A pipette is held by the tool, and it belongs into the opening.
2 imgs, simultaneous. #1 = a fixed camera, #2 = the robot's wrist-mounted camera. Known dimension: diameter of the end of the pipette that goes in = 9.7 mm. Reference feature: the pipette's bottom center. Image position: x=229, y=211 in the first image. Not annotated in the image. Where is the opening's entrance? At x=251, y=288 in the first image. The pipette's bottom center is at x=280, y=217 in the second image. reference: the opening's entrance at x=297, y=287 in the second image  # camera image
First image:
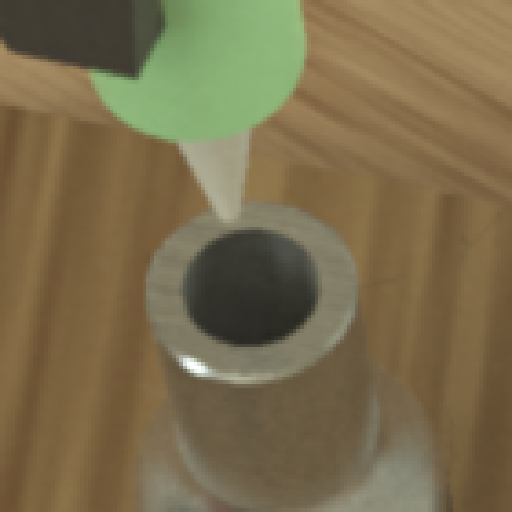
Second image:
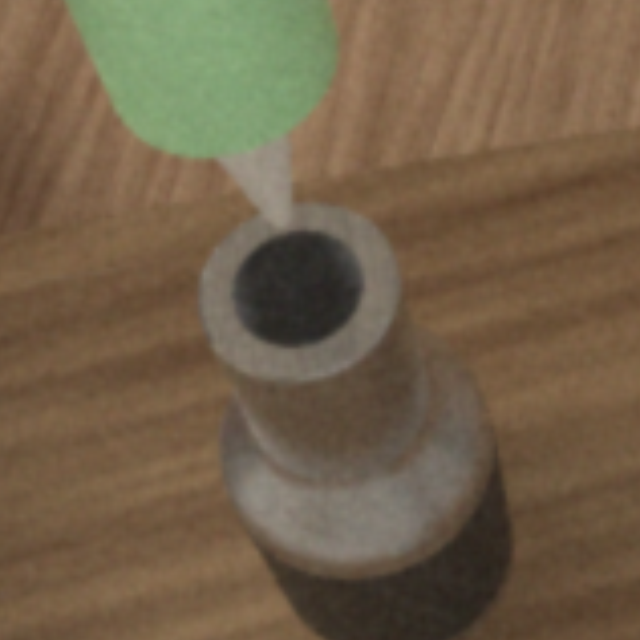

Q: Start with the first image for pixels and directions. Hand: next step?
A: It's lined up and straight, so slide it straight in.
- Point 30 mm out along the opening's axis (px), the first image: x=210, y=83
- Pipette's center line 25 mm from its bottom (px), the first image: x=193, y=33
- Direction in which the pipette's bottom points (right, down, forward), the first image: [-0.01, 0.37, 0.93]
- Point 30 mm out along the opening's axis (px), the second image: x=227, y=97
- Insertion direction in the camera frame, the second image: [0.12, 0.40, 0.91]
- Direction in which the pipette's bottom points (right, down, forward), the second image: [0.12, 0.40, 0.91]
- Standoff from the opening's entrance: 10.7 mm
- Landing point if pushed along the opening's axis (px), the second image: x=302, y=278
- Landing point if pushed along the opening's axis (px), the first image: x=243, y=281
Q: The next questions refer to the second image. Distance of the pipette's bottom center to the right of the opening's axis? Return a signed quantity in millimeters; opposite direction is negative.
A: 0.7
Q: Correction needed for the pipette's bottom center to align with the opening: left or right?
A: Left
